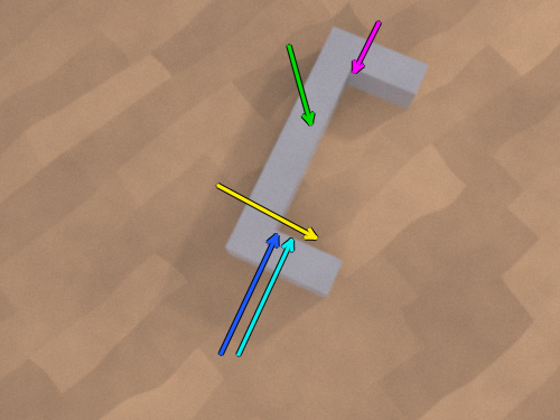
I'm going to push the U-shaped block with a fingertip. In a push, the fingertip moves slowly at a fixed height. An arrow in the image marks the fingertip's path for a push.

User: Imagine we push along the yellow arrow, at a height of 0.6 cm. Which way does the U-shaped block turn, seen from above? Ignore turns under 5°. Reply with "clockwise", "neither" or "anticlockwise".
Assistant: anticlockwise
